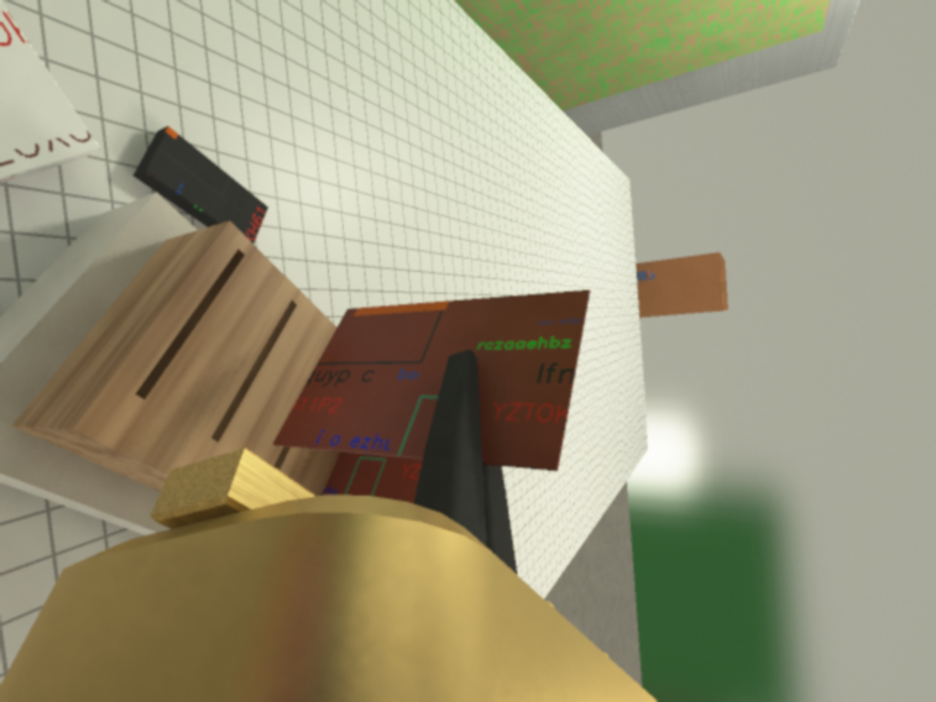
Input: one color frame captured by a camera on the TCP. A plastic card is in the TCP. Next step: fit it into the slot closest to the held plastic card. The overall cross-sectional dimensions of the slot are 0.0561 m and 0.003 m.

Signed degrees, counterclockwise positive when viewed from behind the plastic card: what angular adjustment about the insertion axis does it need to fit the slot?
+3
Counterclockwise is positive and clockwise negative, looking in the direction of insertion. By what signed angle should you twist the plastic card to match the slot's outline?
+3°
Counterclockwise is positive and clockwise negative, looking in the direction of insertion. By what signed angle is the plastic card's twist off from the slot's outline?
-3°
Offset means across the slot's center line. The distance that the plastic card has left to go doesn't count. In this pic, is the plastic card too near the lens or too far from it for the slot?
Too far
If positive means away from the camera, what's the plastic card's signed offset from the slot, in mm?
+4.4 mm
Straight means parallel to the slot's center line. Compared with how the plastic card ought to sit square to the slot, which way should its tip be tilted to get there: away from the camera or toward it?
Away from the camera
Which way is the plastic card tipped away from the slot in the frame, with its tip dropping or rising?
rising
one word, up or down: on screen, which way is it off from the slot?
down
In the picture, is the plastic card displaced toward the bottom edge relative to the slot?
Yes
